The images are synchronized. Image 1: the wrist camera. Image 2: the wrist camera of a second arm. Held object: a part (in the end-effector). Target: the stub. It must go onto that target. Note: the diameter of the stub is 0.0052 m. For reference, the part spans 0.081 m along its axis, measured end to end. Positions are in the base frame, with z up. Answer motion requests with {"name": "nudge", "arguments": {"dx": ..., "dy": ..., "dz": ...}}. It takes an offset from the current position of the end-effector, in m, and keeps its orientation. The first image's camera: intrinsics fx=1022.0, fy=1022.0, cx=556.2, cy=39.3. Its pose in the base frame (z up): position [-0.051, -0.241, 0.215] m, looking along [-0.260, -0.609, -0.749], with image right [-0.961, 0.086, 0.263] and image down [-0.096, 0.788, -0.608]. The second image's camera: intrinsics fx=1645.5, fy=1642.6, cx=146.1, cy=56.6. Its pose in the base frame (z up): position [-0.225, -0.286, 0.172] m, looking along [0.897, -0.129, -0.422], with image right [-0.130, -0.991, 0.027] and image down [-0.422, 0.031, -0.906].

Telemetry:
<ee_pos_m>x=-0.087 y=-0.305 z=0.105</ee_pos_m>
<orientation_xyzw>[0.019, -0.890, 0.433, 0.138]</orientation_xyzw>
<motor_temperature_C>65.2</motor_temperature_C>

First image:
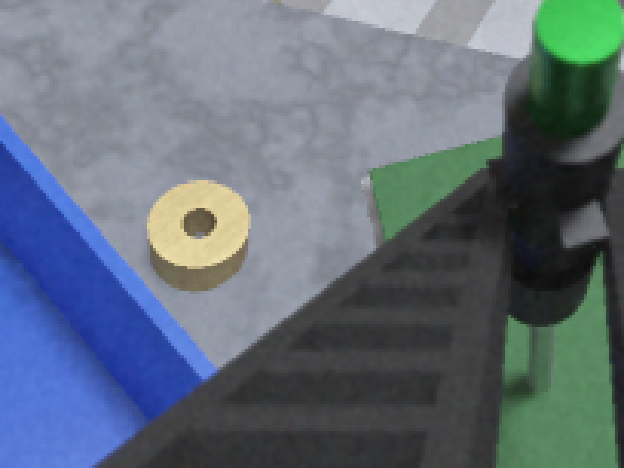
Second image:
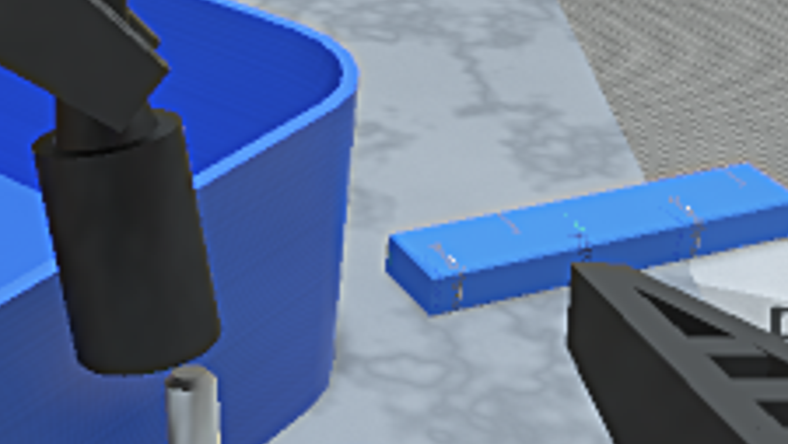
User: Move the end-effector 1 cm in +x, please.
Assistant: {"name": "nudge", "arguments": {"dx": 0.010, "dy": 0.000, "dz": 0.000}}
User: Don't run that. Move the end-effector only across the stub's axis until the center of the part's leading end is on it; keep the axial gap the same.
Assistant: {"name": "nudge", "arguments": {"dx": -0.001, "dy": -0.004, "dz": 0.000}}
